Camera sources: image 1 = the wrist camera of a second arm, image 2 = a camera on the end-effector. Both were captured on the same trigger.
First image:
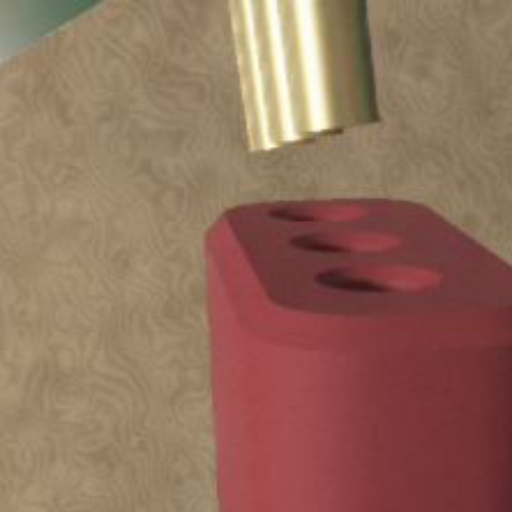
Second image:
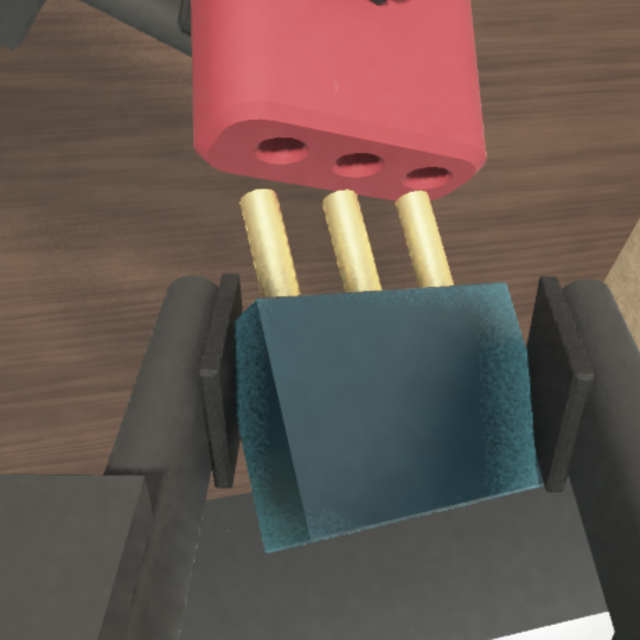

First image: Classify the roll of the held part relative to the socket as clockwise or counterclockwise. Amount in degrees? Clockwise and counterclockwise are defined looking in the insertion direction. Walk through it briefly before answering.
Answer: Across its tip, its midline runs from x=272, y=143 to x=340, y=134
Matched to the socket, that would run from x=272, y=143 to x=340, y=134
So it's rolled about 0°
Answer: 0 degrees
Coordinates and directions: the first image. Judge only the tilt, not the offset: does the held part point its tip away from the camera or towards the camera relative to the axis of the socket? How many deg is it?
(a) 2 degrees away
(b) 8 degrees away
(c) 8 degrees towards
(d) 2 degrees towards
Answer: c
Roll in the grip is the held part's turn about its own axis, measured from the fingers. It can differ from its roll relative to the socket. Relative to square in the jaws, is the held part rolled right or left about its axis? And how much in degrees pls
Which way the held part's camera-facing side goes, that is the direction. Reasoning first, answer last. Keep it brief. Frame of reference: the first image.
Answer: Across its tip, its midline runs from x=272, y=143 to x=340, y=134
Square in the fingers, that would run from x=278, y=142 to x=334, y=135
So it's rolled about 28° left
Answer: left, 28 degrees
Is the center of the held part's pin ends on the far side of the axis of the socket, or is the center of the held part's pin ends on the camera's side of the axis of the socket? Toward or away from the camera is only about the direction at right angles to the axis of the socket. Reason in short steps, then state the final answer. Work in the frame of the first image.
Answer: The first image: tip at x=306, y=139, socket at x=344, y=241
The second image: tip at x=339, y=198, socket at x=357, y=165
Let g be the gap along the axis, d the offset away from the first image's camera, and s the offset to the right in the first image
s ≈ -2.4 mm
In the first image it looks 6.1 mm out along the axis: 0.98 g + 0.18 d = 6.1
In the second image it looks -2.8 mm across the axis (right is positive): 0.77 d - 0.64 s = -2.8
Solving: g = 7.3 mm, d = -5.6 mm
Answer: camera's side
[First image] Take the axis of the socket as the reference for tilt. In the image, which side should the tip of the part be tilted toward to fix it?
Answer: Left
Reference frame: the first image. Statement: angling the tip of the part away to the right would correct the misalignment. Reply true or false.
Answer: false
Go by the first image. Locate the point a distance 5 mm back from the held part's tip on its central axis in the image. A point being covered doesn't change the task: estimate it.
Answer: x=295, y=51
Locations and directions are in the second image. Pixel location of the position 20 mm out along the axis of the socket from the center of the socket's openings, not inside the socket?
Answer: x=366, y=298
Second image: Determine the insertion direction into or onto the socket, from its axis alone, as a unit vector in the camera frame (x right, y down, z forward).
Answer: [-0.05, -0.98, 0.20]
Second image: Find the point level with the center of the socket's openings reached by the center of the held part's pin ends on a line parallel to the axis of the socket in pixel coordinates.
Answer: x=336, y=149
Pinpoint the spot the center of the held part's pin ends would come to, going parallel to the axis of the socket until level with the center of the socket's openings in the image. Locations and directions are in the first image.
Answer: x=308, y=258
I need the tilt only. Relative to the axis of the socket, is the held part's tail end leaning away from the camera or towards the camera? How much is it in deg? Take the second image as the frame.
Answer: towards, 1 degree
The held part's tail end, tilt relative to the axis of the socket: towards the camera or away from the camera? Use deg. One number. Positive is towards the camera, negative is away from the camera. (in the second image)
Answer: 1
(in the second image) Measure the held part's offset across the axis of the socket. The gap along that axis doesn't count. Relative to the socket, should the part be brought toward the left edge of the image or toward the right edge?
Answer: It should be brought toward the right edge.
